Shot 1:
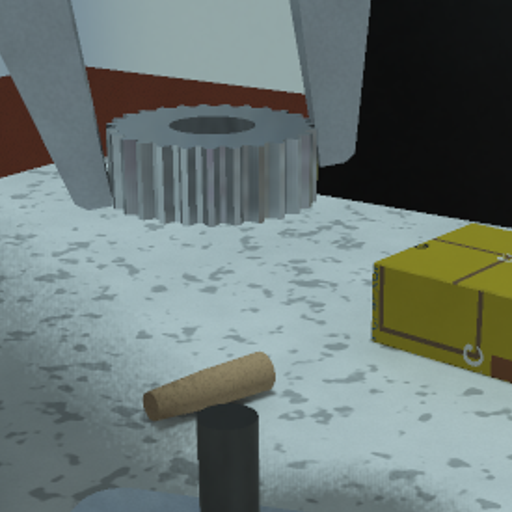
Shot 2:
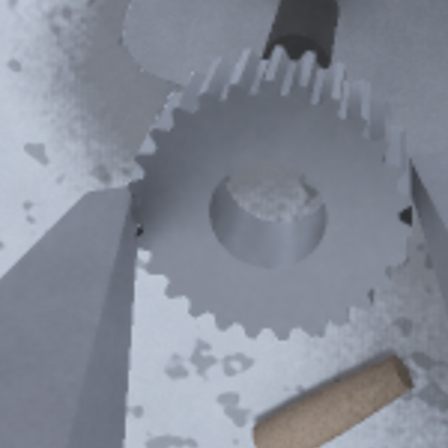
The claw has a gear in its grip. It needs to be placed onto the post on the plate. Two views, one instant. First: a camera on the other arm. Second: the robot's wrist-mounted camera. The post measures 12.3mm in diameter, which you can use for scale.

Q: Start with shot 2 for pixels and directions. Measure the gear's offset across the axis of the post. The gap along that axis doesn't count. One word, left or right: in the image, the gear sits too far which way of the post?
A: right
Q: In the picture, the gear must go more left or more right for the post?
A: More left
